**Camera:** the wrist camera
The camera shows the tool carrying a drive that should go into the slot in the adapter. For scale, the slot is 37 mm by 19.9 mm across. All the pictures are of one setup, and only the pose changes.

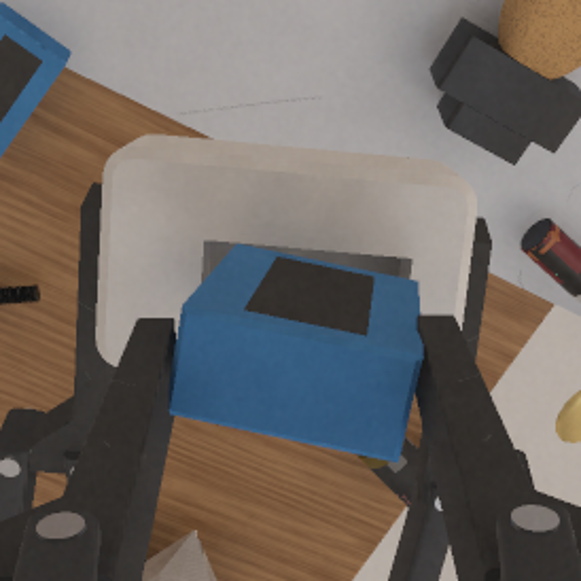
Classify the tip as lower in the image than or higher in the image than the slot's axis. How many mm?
0.7 mm higher
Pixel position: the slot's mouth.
[303, 304]

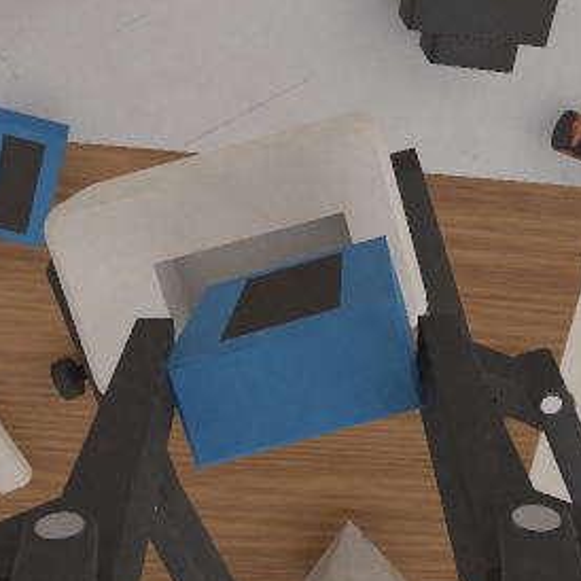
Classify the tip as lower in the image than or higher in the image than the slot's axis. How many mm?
0.6 mm higher
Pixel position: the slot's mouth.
[262, 288]

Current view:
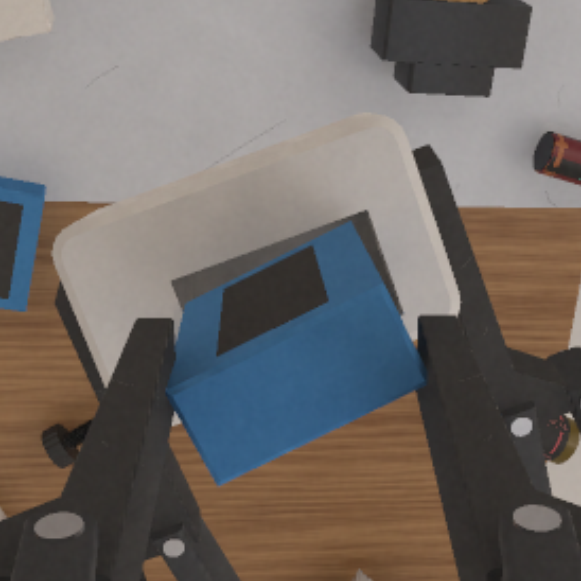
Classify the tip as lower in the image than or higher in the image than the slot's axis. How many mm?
0.0 mm
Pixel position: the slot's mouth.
[287, 297]

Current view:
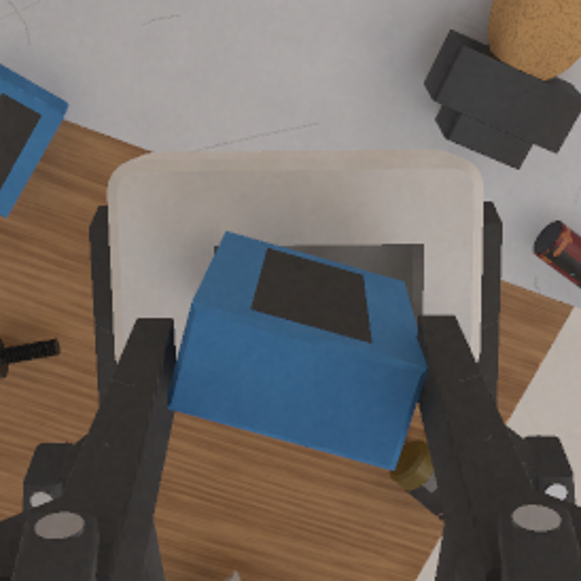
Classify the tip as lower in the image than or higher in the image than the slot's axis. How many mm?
1.0 mm higher
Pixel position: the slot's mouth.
[319, 300]

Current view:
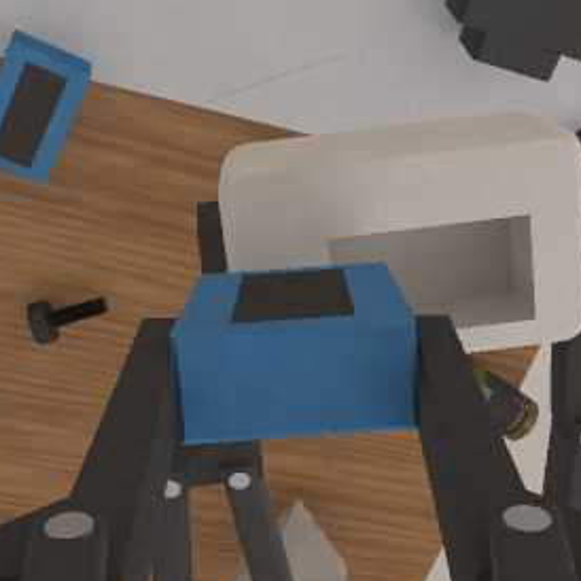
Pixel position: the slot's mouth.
[433, 279]

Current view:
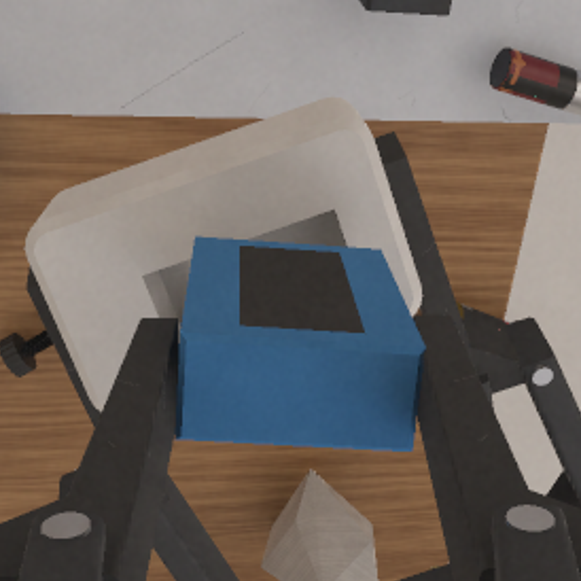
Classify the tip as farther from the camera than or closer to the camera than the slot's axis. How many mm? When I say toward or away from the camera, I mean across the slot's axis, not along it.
3.6 mm closer
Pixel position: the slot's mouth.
[256, 292]

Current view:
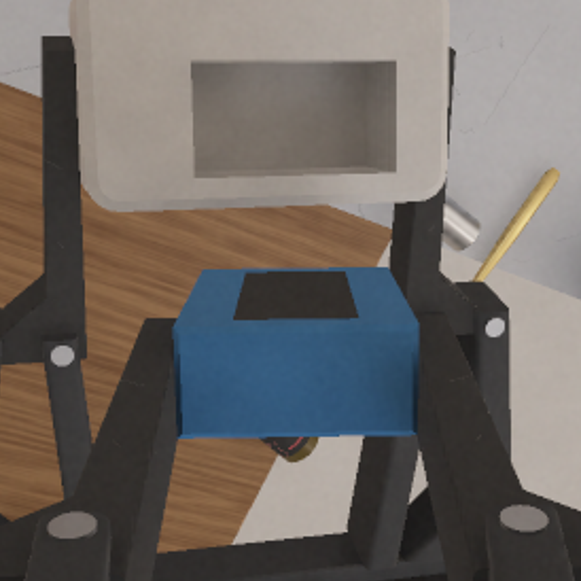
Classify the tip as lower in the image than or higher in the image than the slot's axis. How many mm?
33.1 mm lower
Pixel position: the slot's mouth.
[296, 118]

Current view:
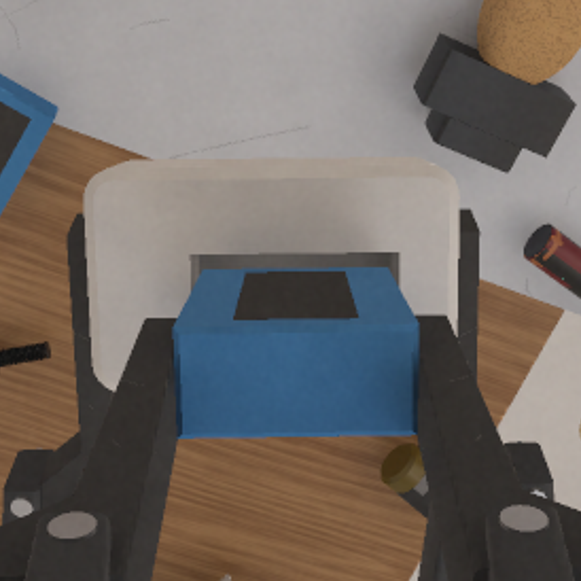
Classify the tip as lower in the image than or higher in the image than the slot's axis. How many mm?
0.0 mm
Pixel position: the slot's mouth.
[295, 309]
